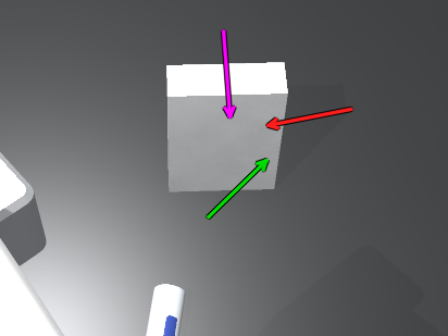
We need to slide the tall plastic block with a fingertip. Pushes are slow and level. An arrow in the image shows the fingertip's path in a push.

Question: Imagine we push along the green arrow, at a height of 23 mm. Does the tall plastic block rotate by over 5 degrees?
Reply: Yes.
